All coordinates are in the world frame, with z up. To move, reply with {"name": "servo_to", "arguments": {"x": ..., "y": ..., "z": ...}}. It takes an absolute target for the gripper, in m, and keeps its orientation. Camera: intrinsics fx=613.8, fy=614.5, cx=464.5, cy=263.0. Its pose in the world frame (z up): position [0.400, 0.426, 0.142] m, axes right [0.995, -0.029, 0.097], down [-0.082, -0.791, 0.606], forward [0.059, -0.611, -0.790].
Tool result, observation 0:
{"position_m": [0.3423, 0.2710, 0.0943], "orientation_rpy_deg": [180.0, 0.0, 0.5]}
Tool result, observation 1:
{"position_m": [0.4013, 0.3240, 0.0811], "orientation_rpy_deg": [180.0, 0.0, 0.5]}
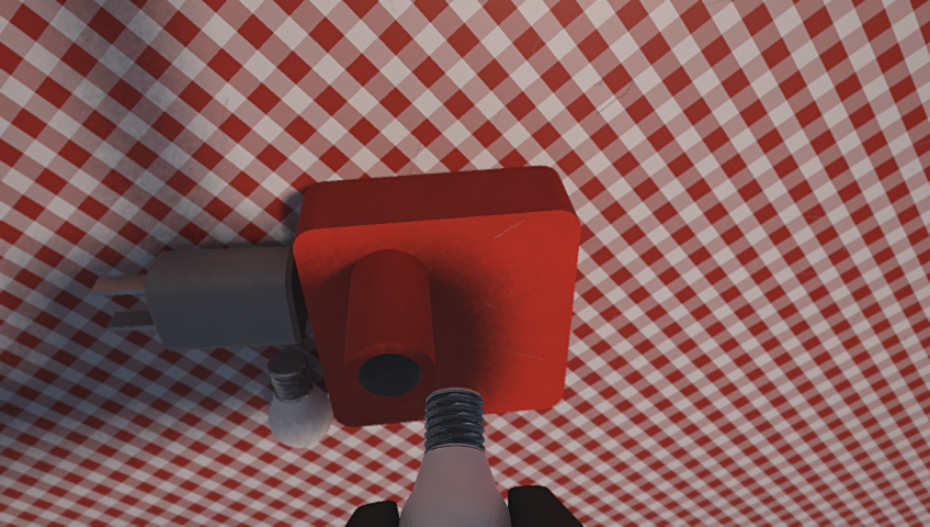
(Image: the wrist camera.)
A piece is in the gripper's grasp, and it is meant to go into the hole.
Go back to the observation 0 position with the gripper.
{"name": "servo_to", "arguments": {"x": 0.3423, "y": 0.2710, "z": 0.0943}}
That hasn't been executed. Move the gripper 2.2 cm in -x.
{"name": "servo_to", "arguments": {"x": 0.3793, "y": 0.3240, "z": 0.0811}}
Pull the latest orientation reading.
[180.0, 0.0, 0.5]
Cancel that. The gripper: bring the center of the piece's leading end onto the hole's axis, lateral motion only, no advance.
{"name": "servo_to", "arguments": {"x": 0.3885, "y": 0.3253, "z": 0.0811}}
